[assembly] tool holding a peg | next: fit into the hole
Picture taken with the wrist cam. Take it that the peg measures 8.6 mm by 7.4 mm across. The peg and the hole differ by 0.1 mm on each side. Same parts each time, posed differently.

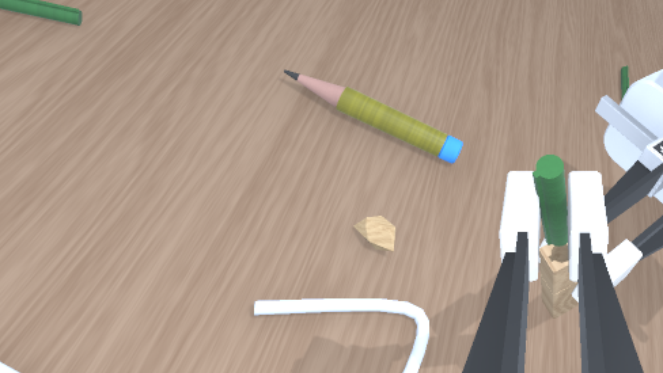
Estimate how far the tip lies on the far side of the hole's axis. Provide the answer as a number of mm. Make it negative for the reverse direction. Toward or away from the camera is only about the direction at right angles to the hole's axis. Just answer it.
1

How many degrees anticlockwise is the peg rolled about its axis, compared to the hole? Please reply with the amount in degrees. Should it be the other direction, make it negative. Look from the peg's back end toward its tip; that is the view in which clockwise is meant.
1

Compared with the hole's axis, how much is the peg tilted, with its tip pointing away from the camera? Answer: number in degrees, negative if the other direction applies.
5
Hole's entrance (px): (561, 252)

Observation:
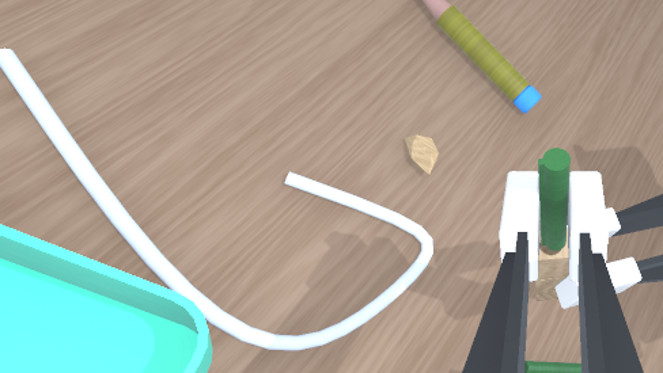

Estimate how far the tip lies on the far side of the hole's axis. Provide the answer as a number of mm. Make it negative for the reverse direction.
0

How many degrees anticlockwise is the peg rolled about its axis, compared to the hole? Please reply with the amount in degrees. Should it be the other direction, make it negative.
5

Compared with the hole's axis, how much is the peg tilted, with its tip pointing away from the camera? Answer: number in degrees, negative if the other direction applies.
-5
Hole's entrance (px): (550, 244)

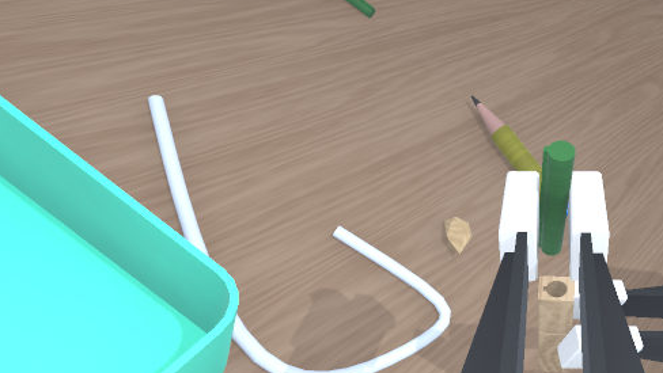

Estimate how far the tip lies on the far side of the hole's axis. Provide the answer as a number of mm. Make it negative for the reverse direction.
0

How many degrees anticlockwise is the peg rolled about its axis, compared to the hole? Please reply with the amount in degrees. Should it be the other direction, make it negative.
-4

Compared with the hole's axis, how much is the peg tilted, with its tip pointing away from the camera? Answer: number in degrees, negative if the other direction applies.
10
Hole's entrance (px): (556, 288)

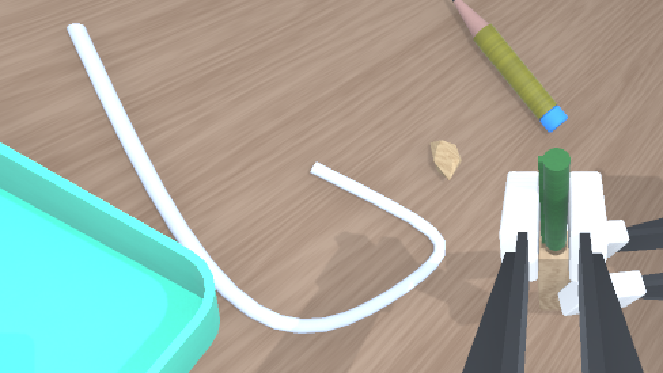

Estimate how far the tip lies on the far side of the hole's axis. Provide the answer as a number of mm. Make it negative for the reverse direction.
0

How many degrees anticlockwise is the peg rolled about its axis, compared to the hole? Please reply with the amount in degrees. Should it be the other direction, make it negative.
0

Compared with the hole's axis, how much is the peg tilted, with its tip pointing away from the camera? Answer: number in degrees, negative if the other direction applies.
0
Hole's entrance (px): (555, 244)

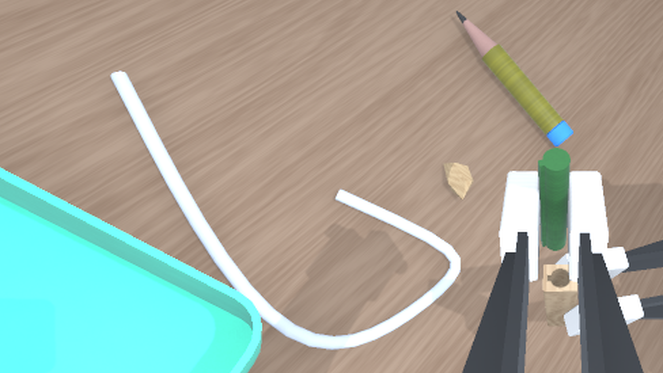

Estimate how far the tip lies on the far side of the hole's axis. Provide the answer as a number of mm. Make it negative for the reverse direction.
4

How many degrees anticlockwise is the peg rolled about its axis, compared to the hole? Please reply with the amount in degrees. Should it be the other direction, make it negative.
17

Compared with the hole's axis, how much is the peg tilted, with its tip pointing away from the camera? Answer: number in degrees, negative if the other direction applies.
-3
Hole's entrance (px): (560, 277)
